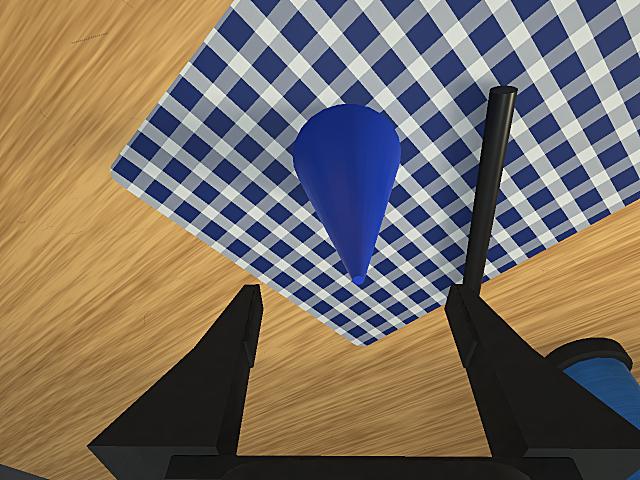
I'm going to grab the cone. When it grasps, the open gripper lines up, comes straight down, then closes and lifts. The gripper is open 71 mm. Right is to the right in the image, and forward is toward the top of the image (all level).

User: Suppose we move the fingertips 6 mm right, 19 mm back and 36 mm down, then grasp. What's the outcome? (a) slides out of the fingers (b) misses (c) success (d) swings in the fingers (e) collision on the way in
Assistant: c
